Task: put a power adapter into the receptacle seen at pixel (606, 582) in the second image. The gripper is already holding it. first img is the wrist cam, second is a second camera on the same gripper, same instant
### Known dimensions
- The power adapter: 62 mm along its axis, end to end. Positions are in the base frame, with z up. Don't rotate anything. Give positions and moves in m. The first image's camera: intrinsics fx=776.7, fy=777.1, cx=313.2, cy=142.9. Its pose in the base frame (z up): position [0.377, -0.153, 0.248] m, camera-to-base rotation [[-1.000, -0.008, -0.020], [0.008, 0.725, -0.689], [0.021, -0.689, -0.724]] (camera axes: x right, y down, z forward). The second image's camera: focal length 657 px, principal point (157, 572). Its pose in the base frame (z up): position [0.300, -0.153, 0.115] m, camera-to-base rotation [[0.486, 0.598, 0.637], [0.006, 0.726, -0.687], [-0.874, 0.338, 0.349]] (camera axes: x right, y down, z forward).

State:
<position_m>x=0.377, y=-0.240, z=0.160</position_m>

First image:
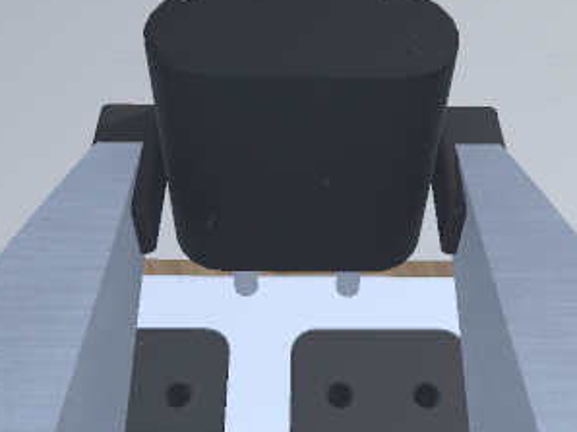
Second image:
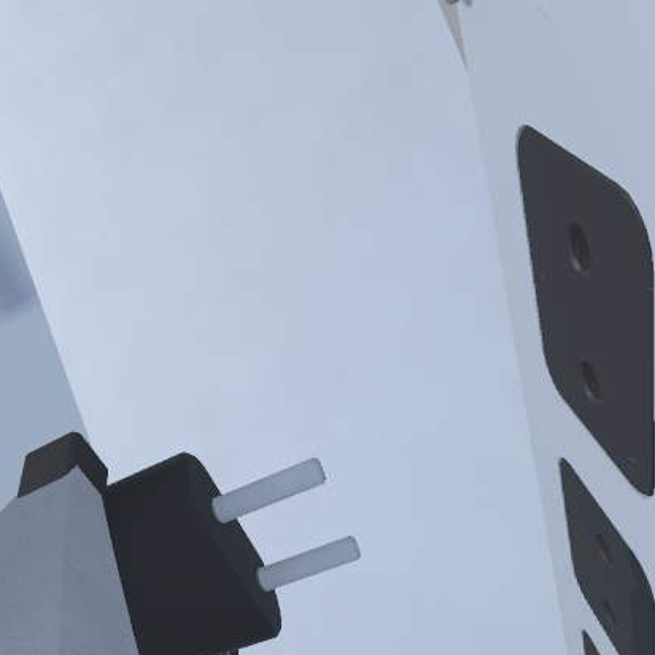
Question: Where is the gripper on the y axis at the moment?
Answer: -0.240 m
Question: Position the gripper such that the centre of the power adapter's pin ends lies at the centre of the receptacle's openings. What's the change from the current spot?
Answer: x=0.035, y=0.004, z=-0.036
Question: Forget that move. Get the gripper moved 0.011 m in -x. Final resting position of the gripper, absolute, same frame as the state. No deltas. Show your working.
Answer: Now at x=0.377, y=-0.240, z=0.160
Move by x=-0.011, y=0.000, z=0.000
x: 0.377 - 0.011 = 0.366
y: -0.240 + 0.000 = -0.240
z: 0.160 + 0.000 = 0.160
Answer: x=0.366, y=-0.240, z=0.160
